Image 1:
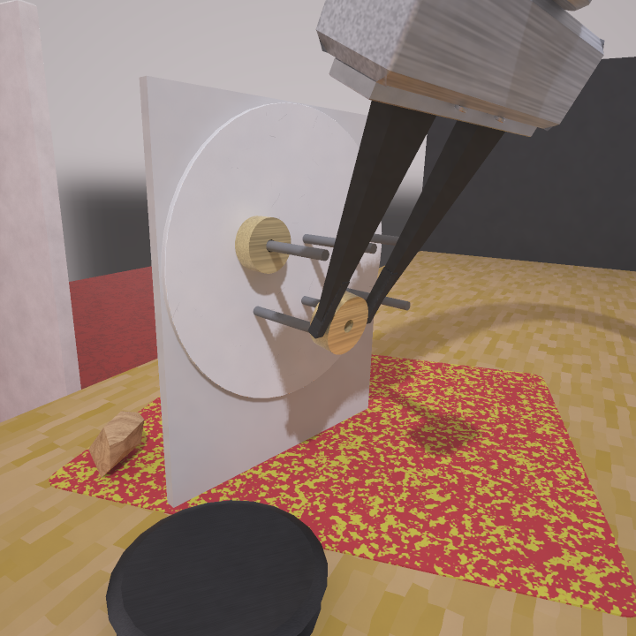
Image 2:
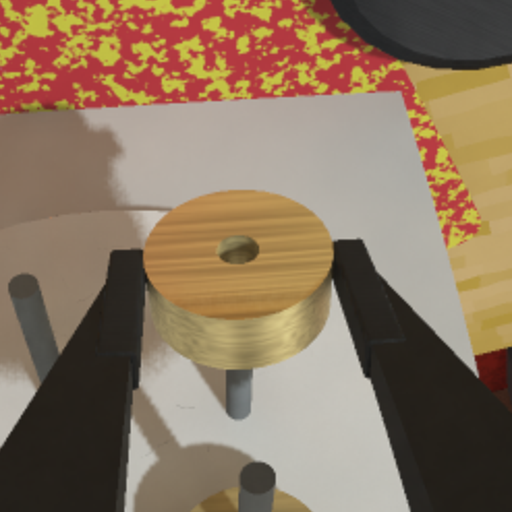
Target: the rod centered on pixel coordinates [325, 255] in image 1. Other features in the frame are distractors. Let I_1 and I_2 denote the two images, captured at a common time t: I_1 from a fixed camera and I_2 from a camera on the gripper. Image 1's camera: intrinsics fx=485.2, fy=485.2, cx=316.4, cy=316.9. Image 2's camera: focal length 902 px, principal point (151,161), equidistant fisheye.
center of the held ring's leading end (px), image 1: (330,317)
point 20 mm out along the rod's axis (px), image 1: (353,260)
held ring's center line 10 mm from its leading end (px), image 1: (343,323)
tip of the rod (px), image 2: (257,477)
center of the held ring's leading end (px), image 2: (240,301)
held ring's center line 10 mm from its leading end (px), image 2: (238,264)
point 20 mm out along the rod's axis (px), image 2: (261,428)
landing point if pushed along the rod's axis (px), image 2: (240,314)
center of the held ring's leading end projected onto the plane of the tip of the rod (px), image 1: (324,315)
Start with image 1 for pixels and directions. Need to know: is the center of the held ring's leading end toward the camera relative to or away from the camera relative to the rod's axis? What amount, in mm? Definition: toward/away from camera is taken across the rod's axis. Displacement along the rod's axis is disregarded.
away, 10.6 mm
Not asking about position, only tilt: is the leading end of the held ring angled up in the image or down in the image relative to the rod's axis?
up
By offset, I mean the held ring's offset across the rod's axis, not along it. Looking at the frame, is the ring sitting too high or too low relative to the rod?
Too low
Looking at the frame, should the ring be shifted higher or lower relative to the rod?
Higher
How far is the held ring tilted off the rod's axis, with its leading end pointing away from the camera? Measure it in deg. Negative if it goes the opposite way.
-4
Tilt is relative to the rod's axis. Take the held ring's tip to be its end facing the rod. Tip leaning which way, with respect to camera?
Toward the camera.
